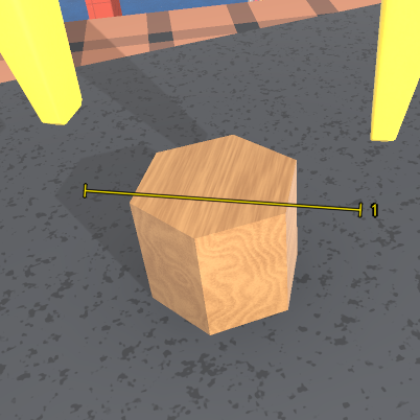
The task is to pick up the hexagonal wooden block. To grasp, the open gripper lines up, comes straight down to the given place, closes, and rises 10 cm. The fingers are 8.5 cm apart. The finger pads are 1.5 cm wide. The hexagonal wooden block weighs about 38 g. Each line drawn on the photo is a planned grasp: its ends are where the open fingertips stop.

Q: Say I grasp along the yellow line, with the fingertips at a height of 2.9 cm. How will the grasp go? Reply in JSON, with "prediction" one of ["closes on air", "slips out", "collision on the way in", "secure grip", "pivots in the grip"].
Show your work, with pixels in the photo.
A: Open fingertips: (85, 190) and (360, 210)
Way in: clear.
The fingers overlap it by 0.9 cm from their tips.
Width at the pads: 4.2 cm
Once gripped, the pads press on it head-on.
Weight: about 38 g
Center of mass: (222, 231), 0.2 cm horizontally from the middle of where it's gripped
The pads can hold that.
Answer: {"prediction": "secure grip"}
